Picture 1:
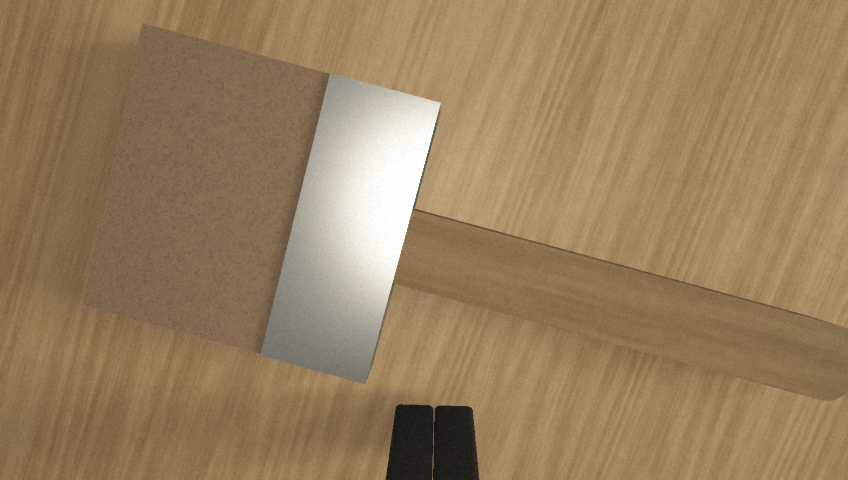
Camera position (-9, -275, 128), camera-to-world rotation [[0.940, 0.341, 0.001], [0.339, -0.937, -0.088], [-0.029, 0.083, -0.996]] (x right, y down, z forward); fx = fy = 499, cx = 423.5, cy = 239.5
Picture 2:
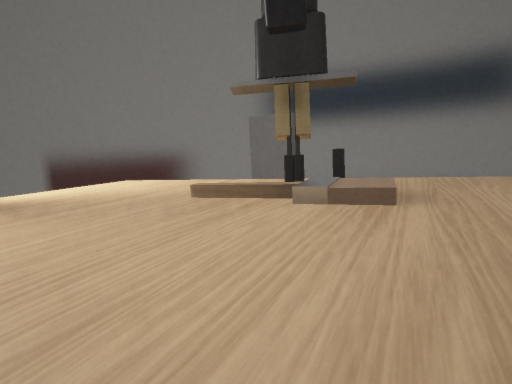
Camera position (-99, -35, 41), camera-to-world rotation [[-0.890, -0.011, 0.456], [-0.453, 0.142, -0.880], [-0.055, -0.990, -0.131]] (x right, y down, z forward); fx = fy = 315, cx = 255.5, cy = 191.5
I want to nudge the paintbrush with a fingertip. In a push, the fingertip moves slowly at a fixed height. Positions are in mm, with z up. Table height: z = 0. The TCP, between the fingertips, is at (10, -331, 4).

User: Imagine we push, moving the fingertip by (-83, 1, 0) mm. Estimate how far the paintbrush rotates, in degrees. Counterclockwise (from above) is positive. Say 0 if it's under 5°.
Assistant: 0
